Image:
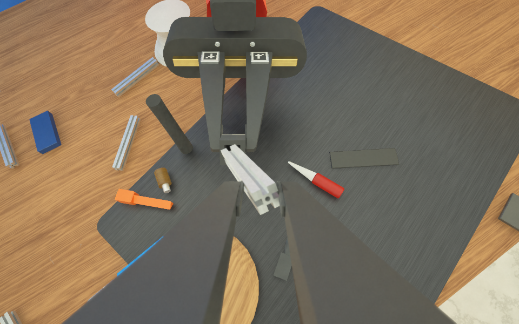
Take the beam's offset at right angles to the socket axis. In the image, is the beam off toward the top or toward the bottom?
Top
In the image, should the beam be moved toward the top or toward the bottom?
Bottom
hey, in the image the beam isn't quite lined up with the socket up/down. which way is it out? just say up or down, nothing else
up
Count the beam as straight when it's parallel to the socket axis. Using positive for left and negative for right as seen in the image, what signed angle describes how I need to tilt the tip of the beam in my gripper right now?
-14°
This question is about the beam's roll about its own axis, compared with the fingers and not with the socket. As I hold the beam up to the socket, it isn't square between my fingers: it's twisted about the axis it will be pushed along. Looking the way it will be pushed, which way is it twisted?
Counterclockwise
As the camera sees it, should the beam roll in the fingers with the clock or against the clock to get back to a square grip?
with the clock
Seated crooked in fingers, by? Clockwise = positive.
-20°
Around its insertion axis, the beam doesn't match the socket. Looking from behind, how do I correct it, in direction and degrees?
Clockwise by 20°
